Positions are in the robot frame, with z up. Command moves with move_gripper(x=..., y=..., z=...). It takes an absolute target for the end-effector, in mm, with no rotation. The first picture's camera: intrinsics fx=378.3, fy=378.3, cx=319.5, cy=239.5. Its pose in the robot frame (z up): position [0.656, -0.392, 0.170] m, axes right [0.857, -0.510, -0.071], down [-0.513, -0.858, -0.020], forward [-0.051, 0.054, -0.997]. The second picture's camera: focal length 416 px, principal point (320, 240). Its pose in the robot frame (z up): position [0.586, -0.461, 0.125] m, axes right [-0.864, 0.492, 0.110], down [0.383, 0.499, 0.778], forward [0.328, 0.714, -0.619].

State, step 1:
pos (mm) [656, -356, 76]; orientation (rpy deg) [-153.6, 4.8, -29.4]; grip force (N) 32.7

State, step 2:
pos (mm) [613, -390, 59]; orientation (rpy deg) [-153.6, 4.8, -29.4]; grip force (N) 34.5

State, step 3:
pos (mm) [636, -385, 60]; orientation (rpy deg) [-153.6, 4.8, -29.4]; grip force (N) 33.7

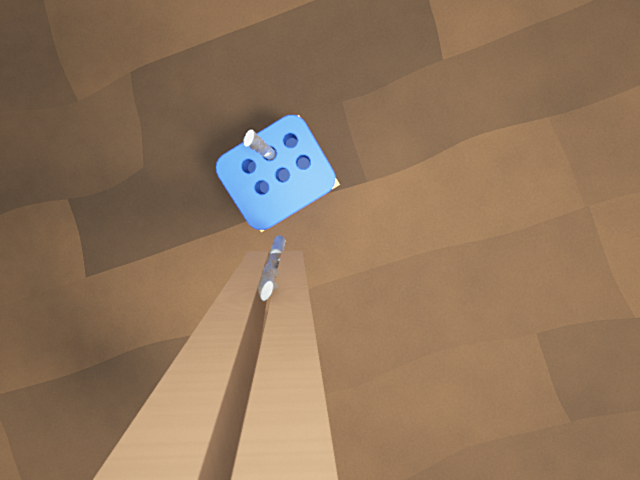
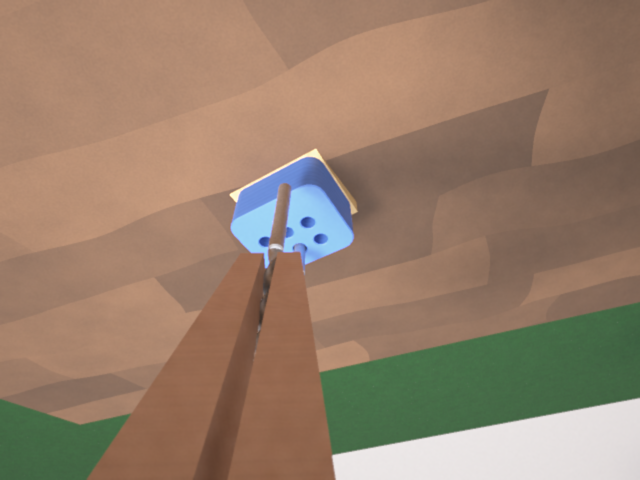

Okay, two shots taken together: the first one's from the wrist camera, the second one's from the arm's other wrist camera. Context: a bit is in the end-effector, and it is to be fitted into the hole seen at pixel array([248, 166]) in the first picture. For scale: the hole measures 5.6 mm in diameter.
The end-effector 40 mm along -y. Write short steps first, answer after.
Now at [636, -385, 60]
Move by [0, -40, 0]
x: 636 + 0 = 636
y: -385 - 40 = -425
z: 60 + 0 = 60
Answer: move_gripper(x=636, y=-425, z=60)
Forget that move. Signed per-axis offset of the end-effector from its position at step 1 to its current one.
[-20, -29, -16]
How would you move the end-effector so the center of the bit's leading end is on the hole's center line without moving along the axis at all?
move_gripper(x=640, y=-355, z=66)
